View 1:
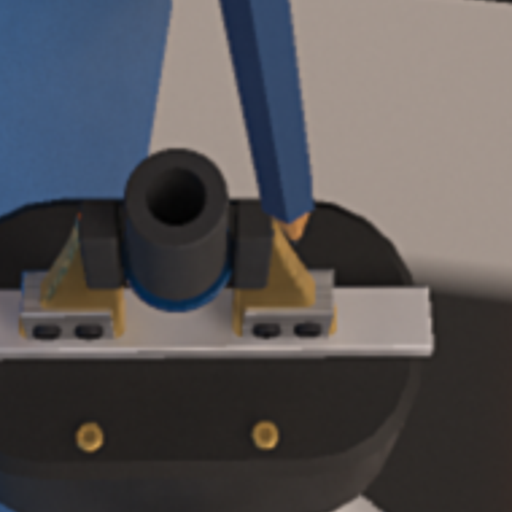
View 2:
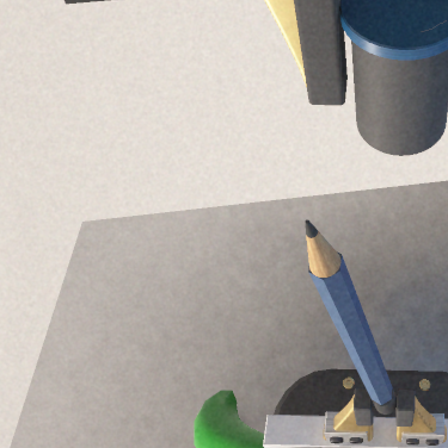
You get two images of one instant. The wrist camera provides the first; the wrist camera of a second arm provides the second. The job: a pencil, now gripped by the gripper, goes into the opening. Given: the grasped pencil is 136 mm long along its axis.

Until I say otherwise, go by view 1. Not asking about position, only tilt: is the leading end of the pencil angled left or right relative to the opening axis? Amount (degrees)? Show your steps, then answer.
Leading end at (295, 242)
50 mm back along its center line: (272, 102)
If it were straight, that would be at (319, 103)
The difference has a component of 46.9 px left
At about 8.21 px/mm, that's 46.9 / 8.21 = 5.7 mm
Its rear end leans asin(5.7 / 50) = 7° that way, so its leading end points right
Final answer: Right, 7 degrees
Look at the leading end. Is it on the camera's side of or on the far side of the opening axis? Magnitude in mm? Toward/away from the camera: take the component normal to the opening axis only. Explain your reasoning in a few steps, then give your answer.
View 1: leading end at (295, 242), opening at (176, 196)
View 2: leading end at (307, 221), opening at (401, 120)
Let g be the gap along the axis, d the offset away from view 1's camera, and s the offset to the right in view 1
s ≈ 19.0 mm
In view 1 it looks -7.3 mm out along the axis: 0.35 g + 0.93 d - 0.1 s = -7.3
In view 2 it looks 20.6 mm out along the axis: 0.62 g - 0.78 d + 0.06 s = 20.6
Solving: g = 16.3 mm, d = -12.0 mm
Final answer: Camera's side, 12.0 mm
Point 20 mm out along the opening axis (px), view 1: (175, 148)
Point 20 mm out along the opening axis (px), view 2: (399, 177)
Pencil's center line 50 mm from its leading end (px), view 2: (348, 315)
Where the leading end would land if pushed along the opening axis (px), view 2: (297, 175)
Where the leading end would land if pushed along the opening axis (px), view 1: (289, 277)
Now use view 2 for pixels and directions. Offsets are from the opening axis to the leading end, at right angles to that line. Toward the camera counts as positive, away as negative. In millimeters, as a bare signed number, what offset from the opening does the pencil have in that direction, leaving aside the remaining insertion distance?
10.8
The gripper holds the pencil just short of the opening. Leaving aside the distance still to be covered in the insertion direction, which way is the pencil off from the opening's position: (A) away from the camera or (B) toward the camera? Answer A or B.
B
